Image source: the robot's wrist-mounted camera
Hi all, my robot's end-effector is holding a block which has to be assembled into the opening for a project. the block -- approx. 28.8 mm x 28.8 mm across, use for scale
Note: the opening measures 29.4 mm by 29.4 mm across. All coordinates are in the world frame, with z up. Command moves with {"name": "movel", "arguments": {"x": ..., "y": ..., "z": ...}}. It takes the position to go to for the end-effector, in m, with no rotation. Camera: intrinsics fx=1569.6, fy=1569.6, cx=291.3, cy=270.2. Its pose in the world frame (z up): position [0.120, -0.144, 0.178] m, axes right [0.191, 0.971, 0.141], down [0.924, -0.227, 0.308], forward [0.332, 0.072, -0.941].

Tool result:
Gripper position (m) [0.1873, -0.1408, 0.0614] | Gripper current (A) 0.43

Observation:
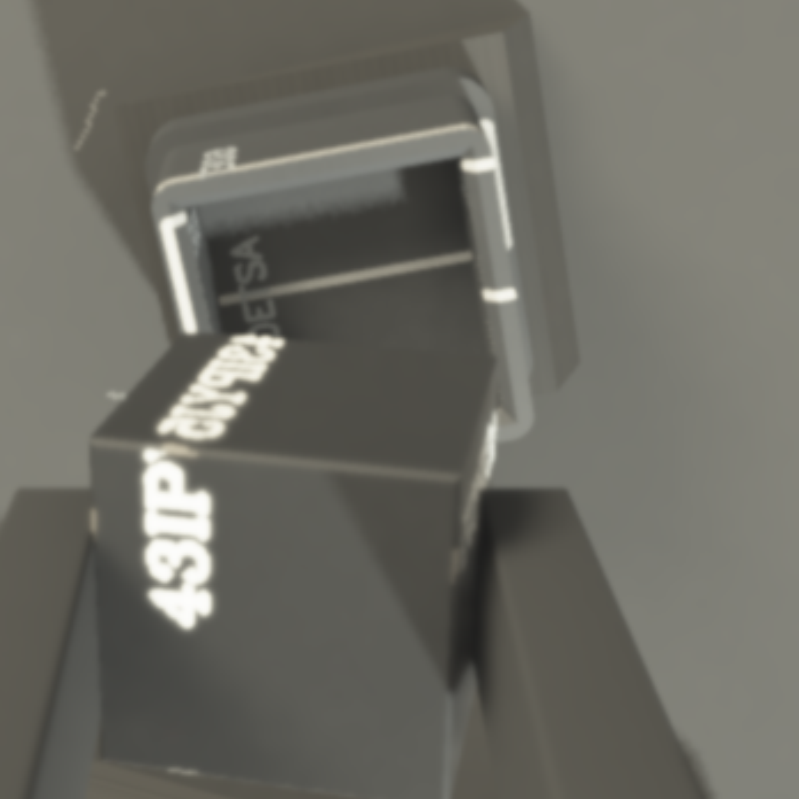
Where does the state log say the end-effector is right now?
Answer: [0.1873, -0.1408, 0.0614]

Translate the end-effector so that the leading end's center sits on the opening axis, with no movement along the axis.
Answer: {"name": "movel", "arguments": {"x": 0.1803, "y": -0.1377, "z": 0.0619}}
